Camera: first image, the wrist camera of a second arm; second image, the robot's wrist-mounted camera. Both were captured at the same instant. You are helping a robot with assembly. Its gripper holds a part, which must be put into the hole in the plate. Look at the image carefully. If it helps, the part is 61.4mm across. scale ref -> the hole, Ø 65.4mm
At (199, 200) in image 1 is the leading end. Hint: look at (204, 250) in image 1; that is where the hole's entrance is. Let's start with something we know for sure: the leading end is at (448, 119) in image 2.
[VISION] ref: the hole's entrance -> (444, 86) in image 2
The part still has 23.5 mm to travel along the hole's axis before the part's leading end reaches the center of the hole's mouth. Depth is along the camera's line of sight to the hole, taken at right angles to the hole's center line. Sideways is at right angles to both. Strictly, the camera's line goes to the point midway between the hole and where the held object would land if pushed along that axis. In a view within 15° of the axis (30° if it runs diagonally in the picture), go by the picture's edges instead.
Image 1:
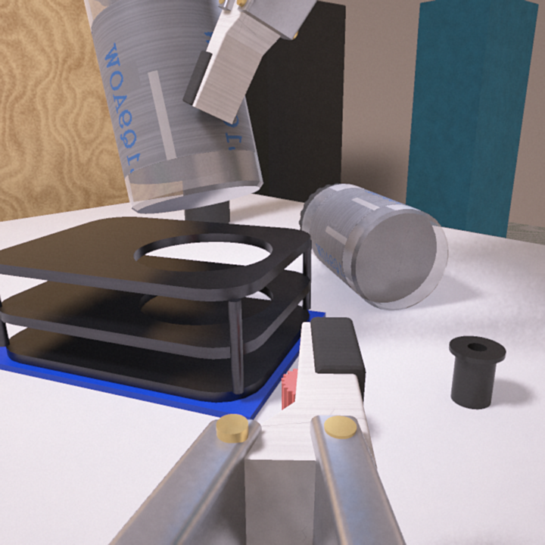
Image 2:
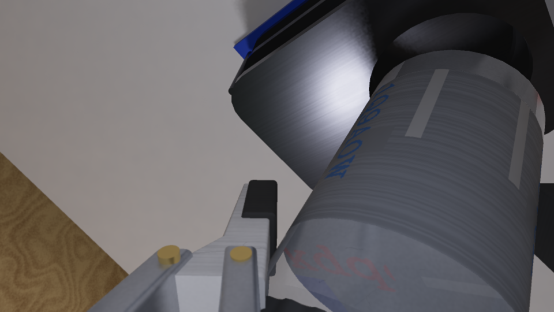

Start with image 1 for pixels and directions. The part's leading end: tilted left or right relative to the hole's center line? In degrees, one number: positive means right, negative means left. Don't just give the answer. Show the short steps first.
Leading end at (199, 200)
50 mm back along its center line: (175, 92)
If it were straight, that would be at (192, 85)
The difference has a component of 17.4 px left
At about 2.28 px/mm, that's 17.4 / 2.28 = 7.6 mm
Its tail end leans asin(7.6 / 50) = 9° that way, so its leading end points right
=> 9
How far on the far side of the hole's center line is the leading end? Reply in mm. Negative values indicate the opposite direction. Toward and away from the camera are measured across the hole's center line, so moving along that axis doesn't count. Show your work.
Image 1: leading end at (199, 200), hole at (204, 250)
Image 2: leading end at (448, 119), hole at (444, 86)
Let g be the gap along the axis, d the offset away from image 1's camera, and s the offset to the right in image 1
s ≈ -0.8 mm
In image 1 it looks 23.0 mm out along the axis: 0.96 g + 0.27 d = 23.0
In image 2 it looks 13.1 mm out along the axis: 0.57 g - 0.62 d - 0.54 s = 13.1
Solving: g = 23.6 mm, d = 1.3 mm
=> 1.3
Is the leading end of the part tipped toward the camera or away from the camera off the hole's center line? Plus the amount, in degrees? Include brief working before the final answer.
If it were straight, the part would be seen about 80° from end-on
It's seen about 96° from end-on
Its tail end leans 96 - 80 = 16° away from the camera, so its leading end points toward the camera
=> toward, 16 degrees
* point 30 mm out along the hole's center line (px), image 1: (200, 187)
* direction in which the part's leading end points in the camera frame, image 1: [0.21, 0.98, 0.07]
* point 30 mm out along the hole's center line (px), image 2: (455, 129)
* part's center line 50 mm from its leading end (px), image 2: (414, 212)
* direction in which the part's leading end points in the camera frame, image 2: [0.50, -0.65, 0.58]
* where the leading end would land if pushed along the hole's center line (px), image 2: (440, 86)
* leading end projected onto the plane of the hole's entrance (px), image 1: (202, 249)
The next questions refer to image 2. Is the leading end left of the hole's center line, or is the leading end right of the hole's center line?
left
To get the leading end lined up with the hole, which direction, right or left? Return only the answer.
right
